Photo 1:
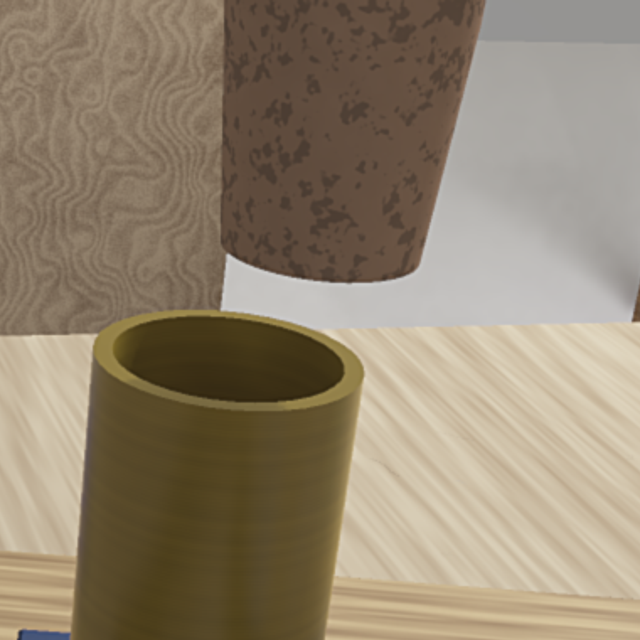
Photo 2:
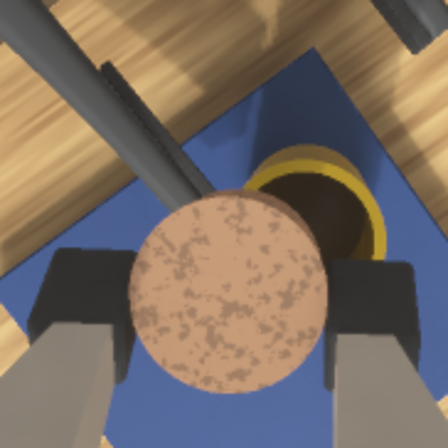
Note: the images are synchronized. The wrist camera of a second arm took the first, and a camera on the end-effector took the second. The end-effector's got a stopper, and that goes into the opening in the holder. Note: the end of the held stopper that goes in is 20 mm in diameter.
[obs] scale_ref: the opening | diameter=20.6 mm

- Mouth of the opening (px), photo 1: x=228, y=356
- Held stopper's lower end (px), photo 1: x=319, y=249
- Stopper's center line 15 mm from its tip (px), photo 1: x=344, y=68
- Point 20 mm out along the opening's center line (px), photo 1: x=253, y=133
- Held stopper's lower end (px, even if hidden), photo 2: x=247, y=251
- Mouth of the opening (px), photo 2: x=304, y=242
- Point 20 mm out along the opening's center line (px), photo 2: x=303, y=260
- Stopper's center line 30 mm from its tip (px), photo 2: x=234, y=283
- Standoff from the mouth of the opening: 12 mm
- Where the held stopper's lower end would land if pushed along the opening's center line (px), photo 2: x=252, y=241
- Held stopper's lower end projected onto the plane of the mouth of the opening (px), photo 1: x=302, y=381
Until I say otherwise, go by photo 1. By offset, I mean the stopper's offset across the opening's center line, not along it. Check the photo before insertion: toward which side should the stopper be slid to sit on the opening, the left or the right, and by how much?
The left, 7 mm
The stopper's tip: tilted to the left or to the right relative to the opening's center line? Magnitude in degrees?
0 deg
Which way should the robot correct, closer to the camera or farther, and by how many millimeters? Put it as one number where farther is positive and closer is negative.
+4 mm
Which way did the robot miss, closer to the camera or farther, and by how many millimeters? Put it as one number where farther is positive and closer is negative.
-4 mm
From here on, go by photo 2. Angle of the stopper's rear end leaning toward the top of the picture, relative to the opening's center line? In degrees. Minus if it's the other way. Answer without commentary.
0
